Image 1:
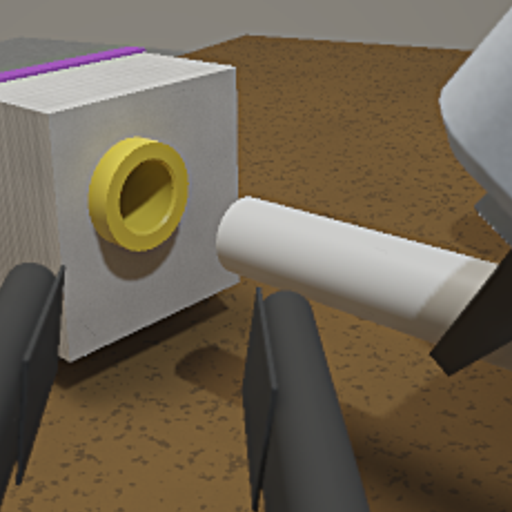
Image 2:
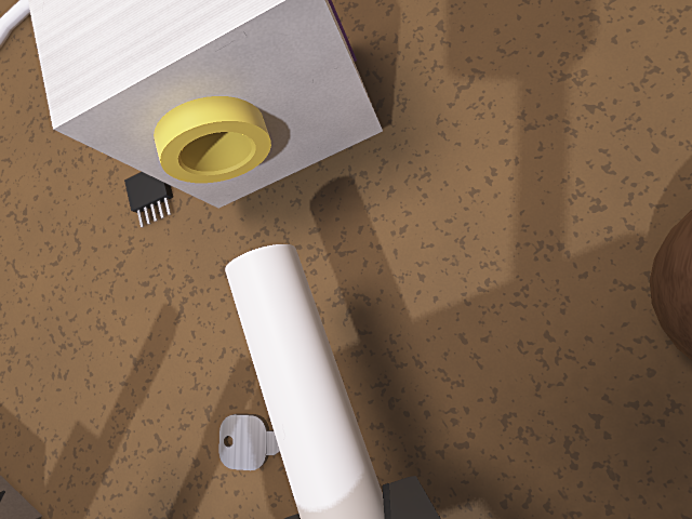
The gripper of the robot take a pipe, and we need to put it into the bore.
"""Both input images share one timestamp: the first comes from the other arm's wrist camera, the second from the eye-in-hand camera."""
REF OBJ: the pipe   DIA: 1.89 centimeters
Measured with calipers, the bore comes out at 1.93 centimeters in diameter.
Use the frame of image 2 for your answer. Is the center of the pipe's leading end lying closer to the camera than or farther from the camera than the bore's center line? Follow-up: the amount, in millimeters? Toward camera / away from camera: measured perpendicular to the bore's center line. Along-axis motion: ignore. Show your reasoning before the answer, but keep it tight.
Image 2: tip at (261, 260), bore at (218, 155)
Image 1: tip at (242, 234), bore at (149, 197)
Let g be the gap along the axis, d the offset away from image 2's camera, and s the offset to the right in image 2
s ≈ 2.8 mm
In image 2 it looks 28.0 mm out along the axis: 0.86 g + 0.52 d - 0.01 s = 28.0
In image 1 it looks 1.8 mm across the axis (down is positive): 1.0 d - 0.09 s = 1.8
Solving: g = 31.3 mm, d = 2.1 mm
Answer: 2.1 mm farther
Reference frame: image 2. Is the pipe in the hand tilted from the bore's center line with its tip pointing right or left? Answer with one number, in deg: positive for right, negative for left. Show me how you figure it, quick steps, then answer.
Tip at (261, 260)
50 mm back along its center line: (325, 455)
If it were straight, that would be at (321, 456)
The difference has a component of 4.0 px right
At about 4.41 px/mm, that's 4.0 / 4.41 = 0.9 mm
Its back end leans asin(0.9 / 50) = 1° that way, so its tip points left
Answer: -1
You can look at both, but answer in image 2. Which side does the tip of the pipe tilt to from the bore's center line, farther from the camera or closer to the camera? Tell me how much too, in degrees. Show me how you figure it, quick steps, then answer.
If it were straight, the pipe would be seen about 73° from end-on
It's seen about 72° from end-on
Its back end leans 73 - 72 = 1° closer to the camera, so its tip points farther from the camera
Answer: 1 deg farther
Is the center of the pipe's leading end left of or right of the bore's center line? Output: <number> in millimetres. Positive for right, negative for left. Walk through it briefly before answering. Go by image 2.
Tip at (261, 260), bore at (218, 155)
Gap along the axis ≈ 31.6 mm
Pushed straight in, it lands at (229, 156)
Its miss has a component of 10.5 px right
Scale that way ≈ 3.72 px/mm
Offset = 10.5 / 3.72 = 2.8 mm
Answer: +2.8
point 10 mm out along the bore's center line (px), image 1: (175, 205)
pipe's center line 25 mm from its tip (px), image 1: (327, 261)
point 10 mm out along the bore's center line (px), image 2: (227, 187)
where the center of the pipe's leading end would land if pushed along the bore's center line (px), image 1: (154, 205)
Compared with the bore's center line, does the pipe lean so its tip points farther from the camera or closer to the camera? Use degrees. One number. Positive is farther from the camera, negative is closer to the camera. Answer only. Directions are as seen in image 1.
-1
